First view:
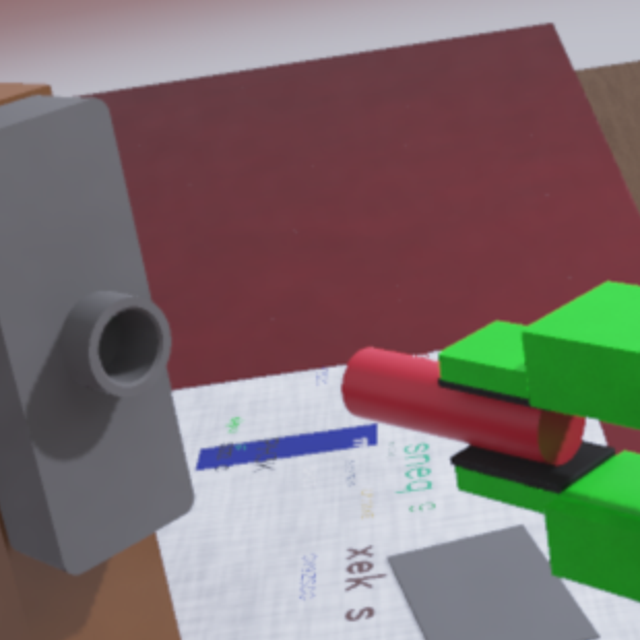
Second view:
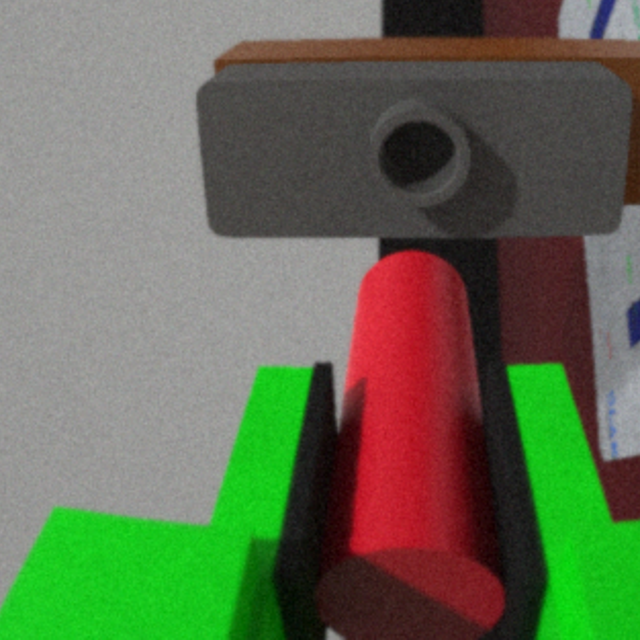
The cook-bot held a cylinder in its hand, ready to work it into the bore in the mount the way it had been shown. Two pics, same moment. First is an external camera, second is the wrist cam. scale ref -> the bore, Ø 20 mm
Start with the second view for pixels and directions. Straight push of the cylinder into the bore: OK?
Not yet. Move the cylinder 2.0 mm right and 4.9 mm away from the camera. Then push it straight in.
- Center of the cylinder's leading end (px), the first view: x=366, y=383
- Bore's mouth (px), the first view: x=131, y=347
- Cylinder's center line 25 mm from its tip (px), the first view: x=447, y=400
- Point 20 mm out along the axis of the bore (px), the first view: x=177, y=358
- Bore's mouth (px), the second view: x=419, y=159
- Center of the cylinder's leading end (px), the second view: x=412, y=300
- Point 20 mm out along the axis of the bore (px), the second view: x=420, y=185
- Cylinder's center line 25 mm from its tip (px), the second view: x=411, y=398
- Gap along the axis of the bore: 84.4 mm
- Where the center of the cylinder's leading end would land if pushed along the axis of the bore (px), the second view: x=411, y=141
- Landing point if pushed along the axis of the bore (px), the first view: x=143, y=333
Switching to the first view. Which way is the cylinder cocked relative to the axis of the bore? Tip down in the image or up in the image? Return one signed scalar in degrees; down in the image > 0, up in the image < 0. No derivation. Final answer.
0
